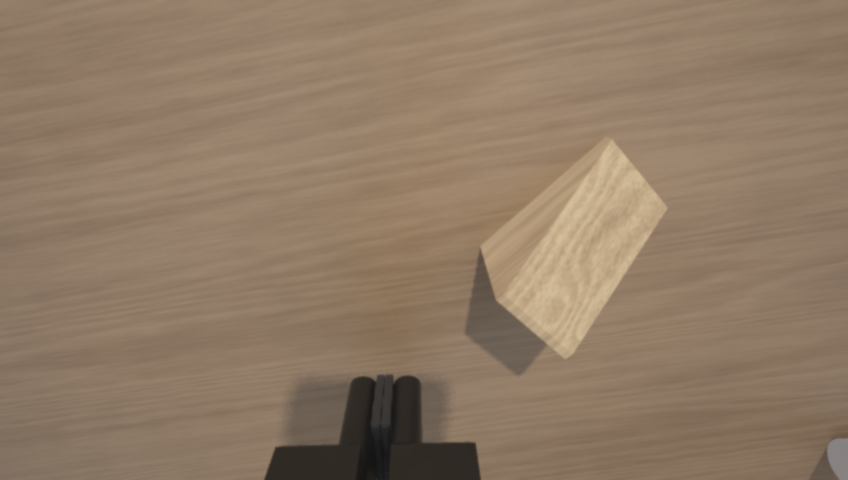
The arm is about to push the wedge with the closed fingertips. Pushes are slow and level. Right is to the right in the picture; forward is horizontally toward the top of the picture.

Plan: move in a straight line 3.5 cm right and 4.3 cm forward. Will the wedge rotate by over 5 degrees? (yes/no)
yes

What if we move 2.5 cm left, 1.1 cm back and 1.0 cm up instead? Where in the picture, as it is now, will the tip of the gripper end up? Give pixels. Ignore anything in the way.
(288, 465)
